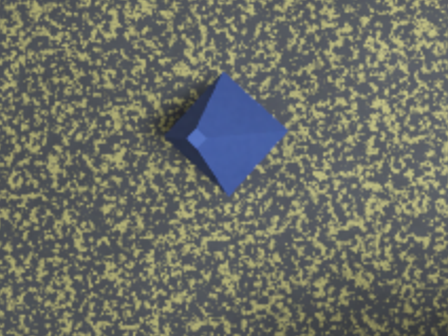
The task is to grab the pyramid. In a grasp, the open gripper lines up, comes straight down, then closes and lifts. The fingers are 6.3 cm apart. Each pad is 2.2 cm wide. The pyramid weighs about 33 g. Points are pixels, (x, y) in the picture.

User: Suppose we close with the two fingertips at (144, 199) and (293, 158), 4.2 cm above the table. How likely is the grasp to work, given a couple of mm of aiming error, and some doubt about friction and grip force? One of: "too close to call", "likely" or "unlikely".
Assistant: unlikely
